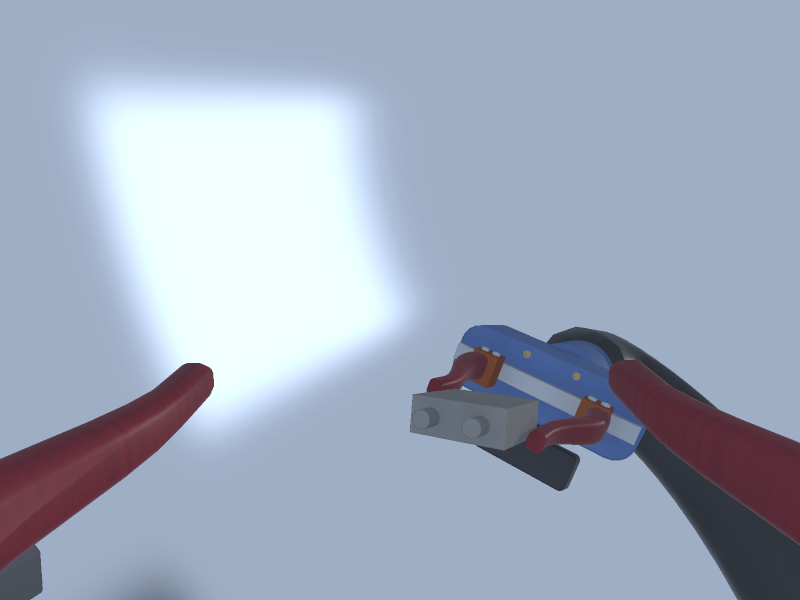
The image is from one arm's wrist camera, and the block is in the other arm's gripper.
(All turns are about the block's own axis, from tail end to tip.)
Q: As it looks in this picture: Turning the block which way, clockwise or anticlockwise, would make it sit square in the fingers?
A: clockwise

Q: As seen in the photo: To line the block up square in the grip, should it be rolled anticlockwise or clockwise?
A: clockwise
